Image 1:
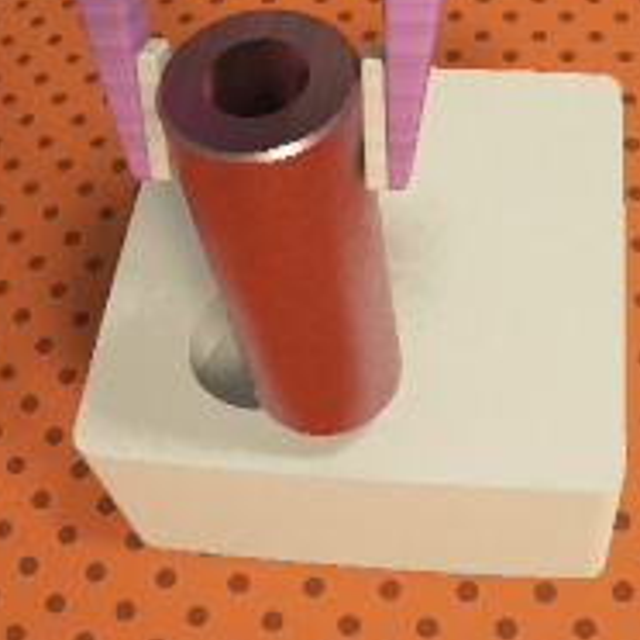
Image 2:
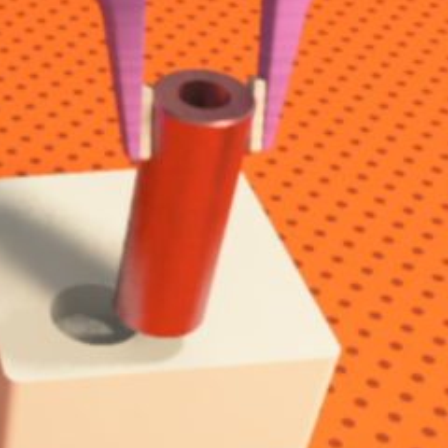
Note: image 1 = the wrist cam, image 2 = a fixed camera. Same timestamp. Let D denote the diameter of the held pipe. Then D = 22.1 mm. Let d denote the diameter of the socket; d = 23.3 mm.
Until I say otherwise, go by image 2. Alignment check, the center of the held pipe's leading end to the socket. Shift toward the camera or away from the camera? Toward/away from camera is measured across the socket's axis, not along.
away
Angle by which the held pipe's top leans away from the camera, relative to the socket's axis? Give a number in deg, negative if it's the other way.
0.0
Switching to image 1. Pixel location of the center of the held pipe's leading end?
(325, 367)
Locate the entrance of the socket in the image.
(261, 342)
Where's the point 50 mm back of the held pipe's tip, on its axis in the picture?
(270, 140)
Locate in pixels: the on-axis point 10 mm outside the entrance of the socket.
(249, 308)
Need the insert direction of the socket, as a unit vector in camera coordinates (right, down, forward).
[0.00, 0.64, 0.77]
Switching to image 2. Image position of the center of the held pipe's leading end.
(158, 307)
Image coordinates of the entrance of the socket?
(96, 314)
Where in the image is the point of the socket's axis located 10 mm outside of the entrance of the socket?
(101, 283)
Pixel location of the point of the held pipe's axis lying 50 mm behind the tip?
(195, 134)
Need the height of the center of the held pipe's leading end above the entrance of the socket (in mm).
8 mm
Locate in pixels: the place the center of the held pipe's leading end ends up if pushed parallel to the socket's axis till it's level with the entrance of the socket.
(153, 332)
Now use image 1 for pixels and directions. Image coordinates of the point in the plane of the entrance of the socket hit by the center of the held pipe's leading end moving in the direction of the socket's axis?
(332, 394)
